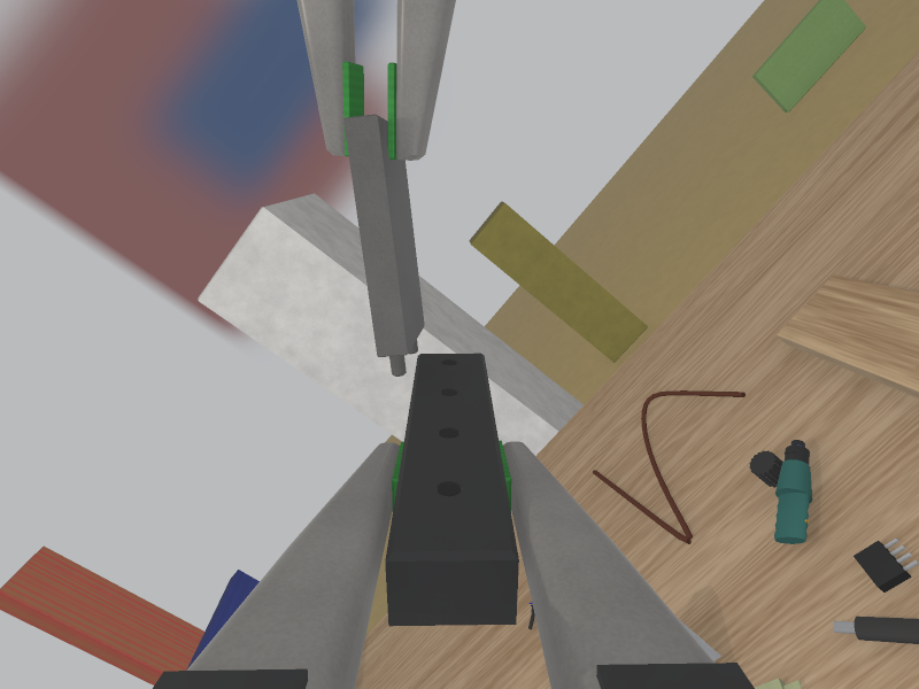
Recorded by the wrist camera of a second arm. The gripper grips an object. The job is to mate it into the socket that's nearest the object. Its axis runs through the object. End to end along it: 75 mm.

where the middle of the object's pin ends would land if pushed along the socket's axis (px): [406, 366]
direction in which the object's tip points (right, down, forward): [0.10, 0.96, 0.26]
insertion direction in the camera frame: [0.00, 0.94, 0.33]
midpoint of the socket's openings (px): [449, 376]
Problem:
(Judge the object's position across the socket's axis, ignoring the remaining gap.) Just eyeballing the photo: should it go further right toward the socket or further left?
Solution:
It should go further right.
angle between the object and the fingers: 10 degrees
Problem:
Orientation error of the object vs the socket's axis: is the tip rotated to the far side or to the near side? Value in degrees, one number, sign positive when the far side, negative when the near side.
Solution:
-5
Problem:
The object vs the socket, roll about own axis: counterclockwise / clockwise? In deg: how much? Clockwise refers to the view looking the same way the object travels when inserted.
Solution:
clockwise, 5 degrees
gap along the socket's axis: 1.2 mm
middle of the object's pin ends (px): [406, 363]
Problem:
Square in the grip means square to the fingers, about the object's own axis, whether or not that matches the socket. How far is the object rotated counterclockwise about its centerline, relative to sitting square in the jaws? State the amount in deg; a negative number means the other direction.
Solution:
12
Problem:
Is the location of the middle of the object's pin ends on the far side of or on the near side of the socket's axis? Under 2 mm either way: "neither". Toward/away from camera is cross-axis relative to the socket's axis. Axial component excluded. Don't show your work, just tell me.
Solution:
far side
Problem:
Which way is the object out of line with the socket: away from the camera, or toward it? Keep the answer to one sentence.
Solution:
It is out of line away from the camera.
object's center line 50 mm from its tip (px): [386, 210]
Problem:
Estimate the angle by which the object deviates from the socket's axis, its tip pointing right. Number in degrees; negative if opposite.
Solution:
5
